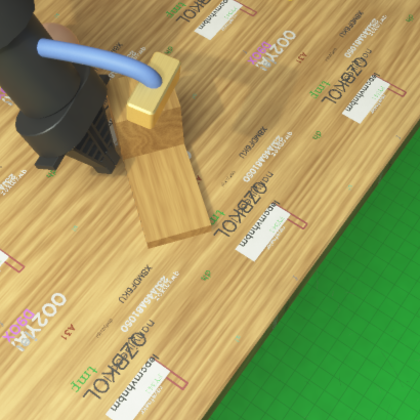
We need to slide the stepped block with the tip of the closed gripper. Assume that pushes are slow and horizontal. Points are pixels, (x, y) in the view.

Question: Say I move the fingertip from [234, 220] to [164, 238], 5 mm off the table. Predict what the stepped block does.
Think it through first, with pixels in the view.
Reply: In the view, it goes mostly left.
The center of mass is at [150, 136]. Projected to the push's height, it's at [152, 150].
The push's line passes below the center of mass.
Pushing left, below the center of mass, turns it clockwise.
Answer: It slides, and turns clockwise by about 30° (seen from above).
